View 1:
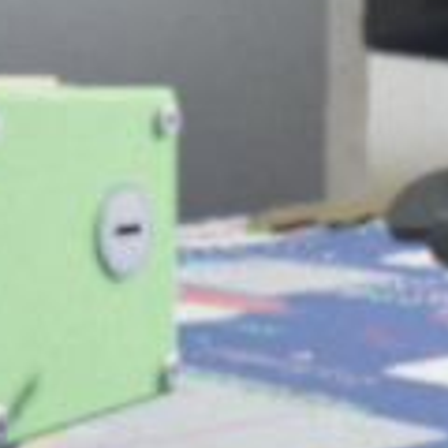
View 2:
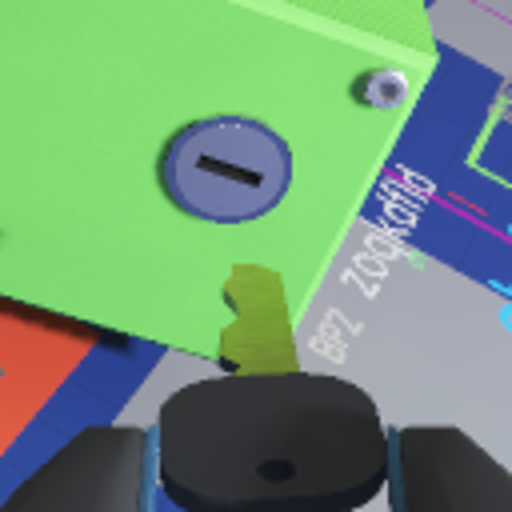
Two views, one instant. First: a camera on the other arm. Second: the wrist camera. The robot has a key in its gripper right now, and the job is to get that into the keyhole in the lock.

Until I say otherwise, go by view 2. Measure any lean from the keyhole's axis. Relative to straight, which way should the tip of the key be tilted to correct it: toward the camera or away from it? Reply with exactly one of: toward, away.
toward

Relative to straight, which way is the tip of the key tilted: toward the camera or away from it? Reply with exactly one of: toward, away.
away

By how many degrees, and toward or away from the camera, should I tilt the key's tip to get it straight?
7.7 degrees, toward the camera.

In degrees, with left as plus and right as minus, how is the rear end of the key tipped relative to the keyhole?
-3.2°

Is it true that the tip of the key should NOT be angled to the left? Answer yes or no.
yes

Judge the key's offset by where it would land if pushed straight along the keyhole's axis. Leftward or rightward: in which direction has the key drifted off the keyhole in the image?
Rightward

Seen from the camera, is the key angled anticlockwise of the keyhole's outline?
Yes
